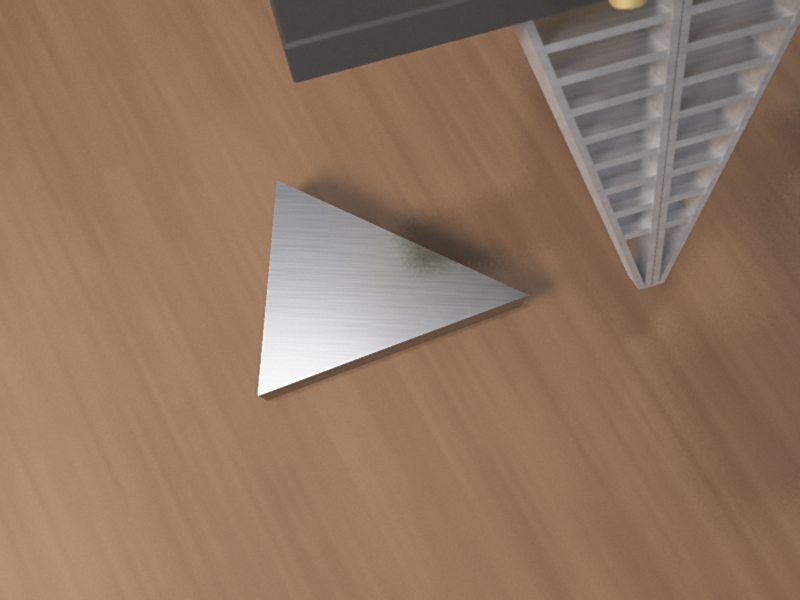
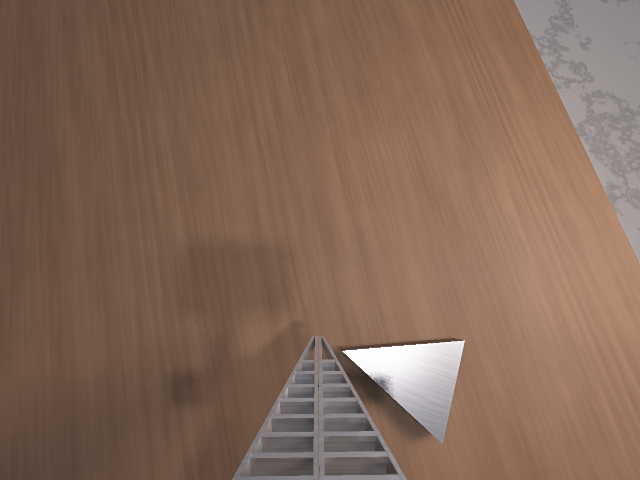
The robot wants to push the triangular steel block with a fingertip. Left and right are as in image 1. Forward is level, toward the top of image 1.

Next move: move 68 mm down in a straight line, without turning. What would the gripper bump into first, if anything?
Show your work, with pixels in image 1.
Path of the gripper's tip: (645, 278) to (576, 336)
Height above the table: 60 mm to -9 mm
After 58 mm, a finger hits the table at (580, 323).
Answer: The table
